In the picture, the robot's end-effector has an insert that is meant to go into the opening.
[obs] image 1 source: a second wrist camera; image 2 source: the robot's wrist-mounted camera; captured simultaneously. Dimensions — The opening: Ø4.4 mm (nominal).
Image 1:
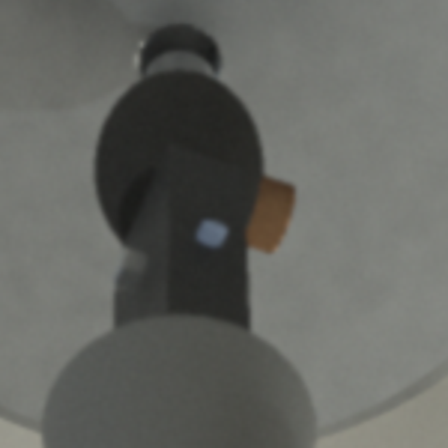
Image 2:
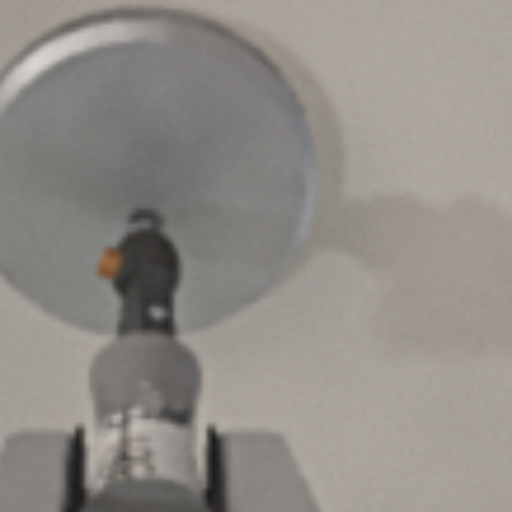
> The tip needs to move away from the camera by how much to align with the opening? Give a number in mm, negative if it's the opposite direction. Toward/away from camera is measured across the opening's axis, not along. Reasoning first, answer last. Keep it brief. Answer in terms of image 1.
Image 1: tip at [179, 81], opening at [179, 62]
Image 2: tip at [145, 232], opening at [145, 224]
Let g be the gap along the axis, d the offset away from image 1's camera, and s the offset to the right in image 1
s ≈ 0.0 mm
In image 1 it looks 1.0 mm out along the axis: 0.44 g + 0.9 d = 1.0
In image 2 it looks 1.1 mm out along the axis: 0.44 g - 0.9 d = 1.1
Solving: g = 2.4 mm, d = -0.1 mm
Final answer: 0.1
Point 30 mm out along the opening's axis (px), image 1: [179, 354]
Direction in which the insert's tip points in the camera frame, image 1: [0.00, -0.45, 0.89]
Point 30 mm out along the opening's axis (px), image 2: [145, 347]
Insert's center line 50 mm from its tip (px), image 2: [145, 479]
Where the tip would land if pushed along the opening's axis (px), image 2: [145, 224]
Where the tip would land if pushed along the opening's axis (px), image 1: [179, 62]
